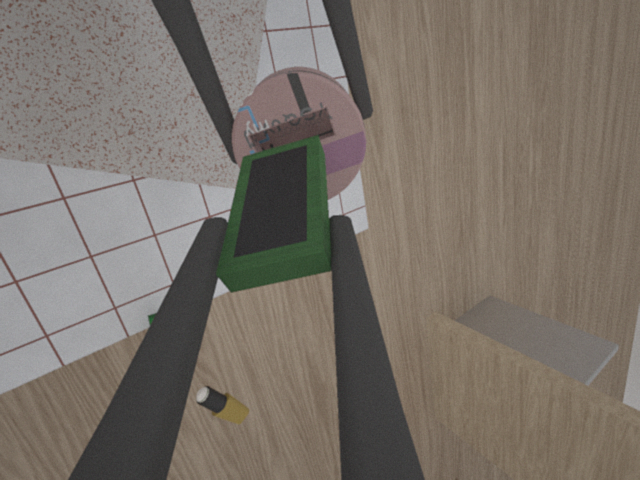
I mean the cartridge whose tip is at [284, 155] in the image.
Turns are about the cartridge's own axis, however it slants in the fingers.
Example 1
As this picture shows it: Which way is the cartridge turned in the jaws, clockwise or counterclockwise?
counterclockwise
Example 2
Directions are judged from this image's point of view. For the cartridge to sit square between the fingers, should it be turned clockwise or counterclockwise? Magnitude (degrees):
clockwise, 16.1°
